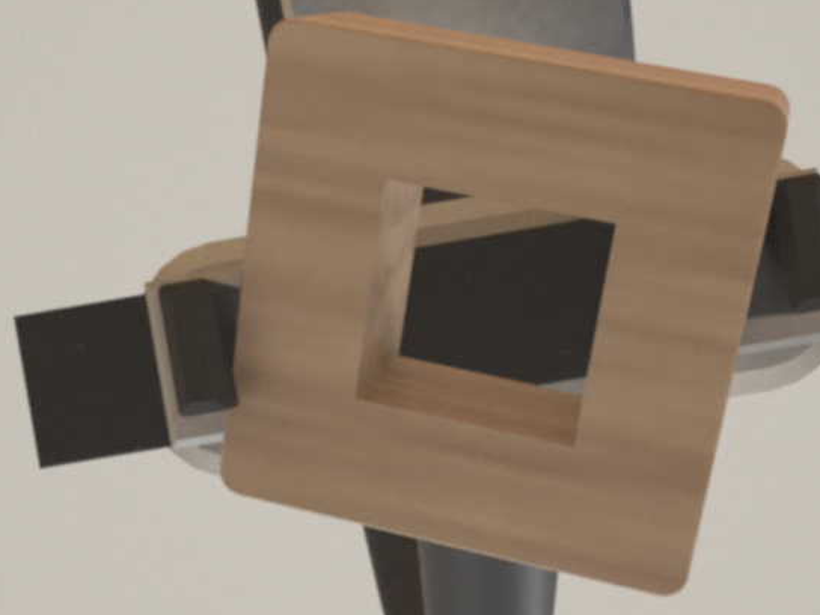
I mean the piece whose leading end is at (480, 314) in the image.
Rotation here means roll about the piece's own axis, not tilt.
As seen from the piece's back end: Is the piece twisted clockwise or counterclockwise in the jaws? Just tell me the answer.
Counterclockwise

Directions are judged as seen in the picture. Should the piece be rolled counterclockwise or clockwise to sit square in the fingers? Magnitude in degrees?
Counterclockwise, 19 deg

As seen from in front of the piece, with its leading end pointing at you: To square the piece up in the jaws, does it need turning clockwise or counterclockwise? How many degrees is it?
Counterclockwise, 19 deg

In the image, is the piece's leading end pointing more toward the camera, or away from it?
Toward

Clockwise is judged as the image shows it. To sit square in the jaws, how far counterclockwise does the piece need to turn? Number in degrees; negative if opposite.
19
